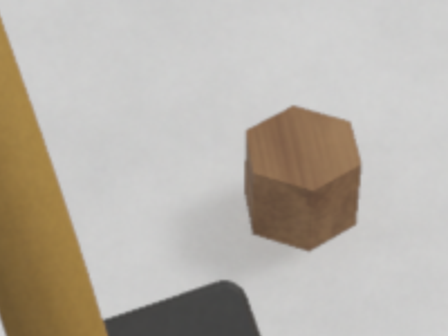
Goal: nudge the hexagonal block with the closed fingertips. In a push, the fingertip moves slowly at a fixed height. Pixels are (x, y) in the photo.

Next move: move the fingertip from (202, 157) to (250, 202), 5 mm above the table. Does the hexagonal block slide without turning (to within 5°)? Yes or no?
No
